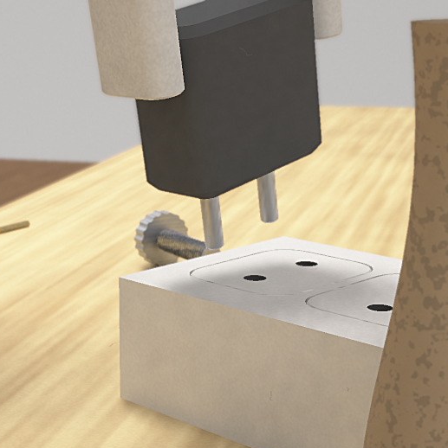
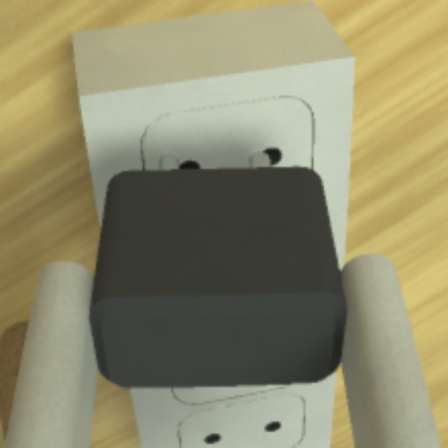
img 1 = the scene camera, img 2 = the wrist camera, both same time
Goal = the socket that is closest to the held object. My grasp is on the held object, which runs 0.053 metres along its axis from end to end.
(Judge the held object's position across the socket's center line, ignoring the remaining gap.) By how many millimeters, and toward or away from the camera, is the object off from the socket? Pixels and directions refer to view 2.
8.8 mm toward the camera.
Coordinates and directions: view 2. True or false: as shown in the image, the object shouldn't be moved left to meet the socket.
True
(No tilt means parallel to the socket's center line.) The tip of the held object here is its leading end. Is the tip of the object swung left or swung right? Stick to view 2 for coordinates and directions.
It's swung right.
